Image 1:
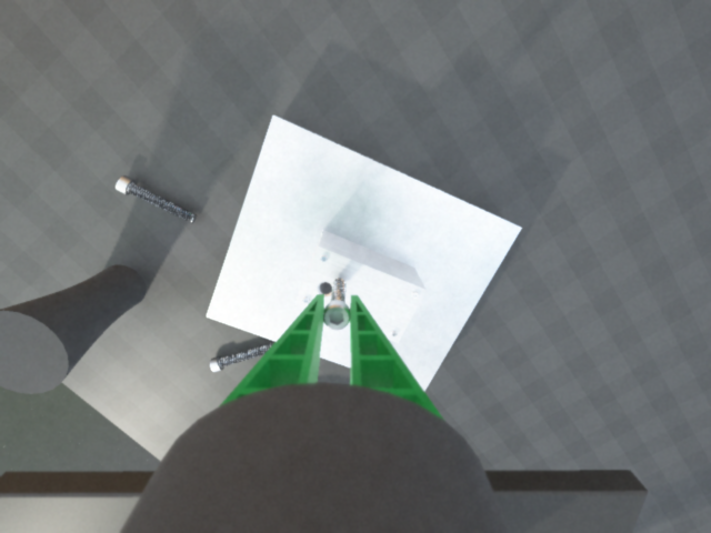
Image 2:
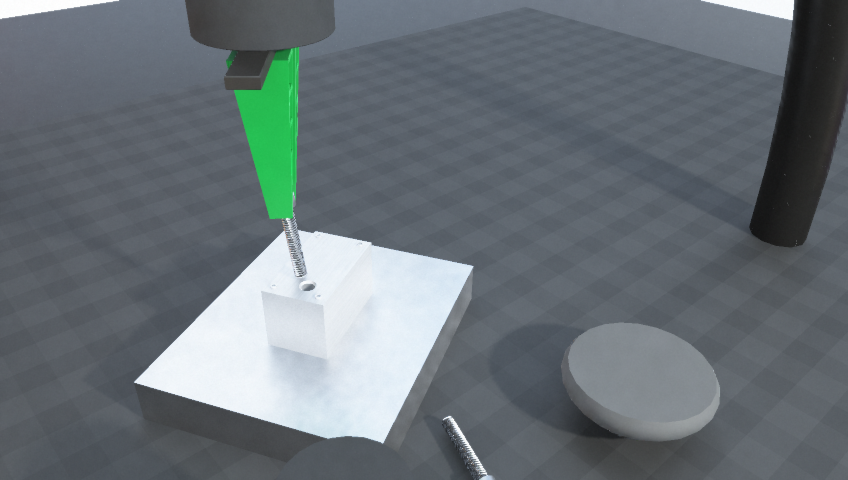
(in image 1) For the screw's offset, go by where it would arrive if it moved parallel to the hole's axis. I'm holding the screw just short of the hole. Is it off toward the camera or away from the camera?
It's off toward the camera.

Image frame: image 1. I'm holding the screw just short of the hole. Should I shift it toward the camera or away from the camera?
I should shift it away from the camera.

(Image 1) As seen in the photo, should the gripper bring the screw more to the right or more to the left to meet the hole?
It should bring it more to the left.

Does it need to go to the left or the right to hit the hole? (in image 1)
left

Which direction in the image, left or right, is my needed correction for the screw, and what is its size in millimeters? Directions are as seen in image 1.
Left, 7.8 mm

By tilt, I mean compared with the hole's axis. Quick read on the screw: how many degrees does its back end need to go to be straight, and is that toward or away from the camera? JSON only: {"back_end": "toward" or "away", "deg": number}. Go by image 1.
{"back_end": "away", "deg": 6}

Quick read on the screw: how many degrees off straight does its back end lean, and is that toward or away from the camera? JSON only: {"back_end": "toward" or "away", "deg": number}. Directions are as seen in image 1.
{"back_end": "toward", "deg": 6}

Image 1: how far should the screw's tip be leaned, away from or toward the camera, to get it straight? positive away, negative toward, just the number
-6°
